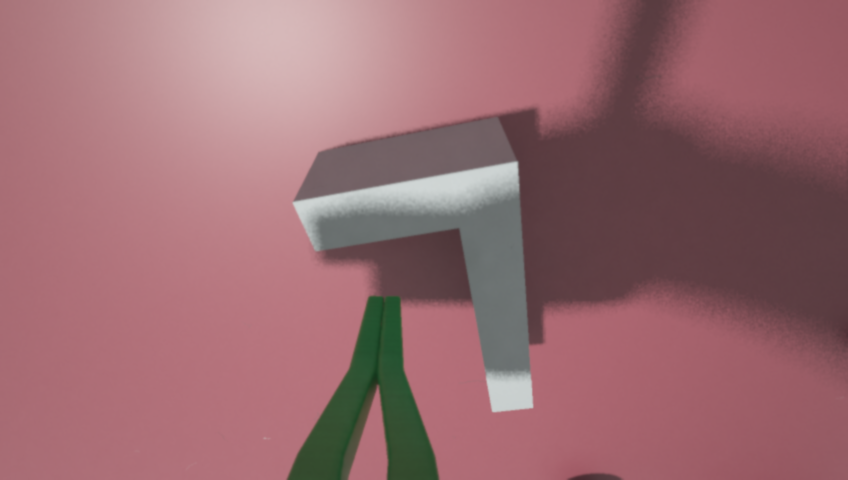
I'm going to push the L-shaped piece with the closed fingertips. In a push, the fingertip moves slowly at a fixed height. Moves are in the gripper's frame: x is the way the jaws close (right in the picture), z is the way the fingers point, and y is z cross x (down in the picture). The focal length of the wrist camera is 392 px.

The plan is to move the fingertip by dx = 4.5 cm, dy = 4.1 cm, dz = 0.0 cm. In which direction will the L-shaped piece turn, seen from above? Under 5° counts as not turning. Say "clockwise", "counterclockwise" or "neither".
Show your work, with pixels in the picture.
The push goes from (384, 307) to (510, 386).
In the picture, it goes mostly right.
The center of mass is at (468, 263). Projected to the push's height, it's at (471, 285).
The push's line passes below the center of mass.
Pushing right, below the center of mass, turns it counterclockwise.
Answer: counterclockwise
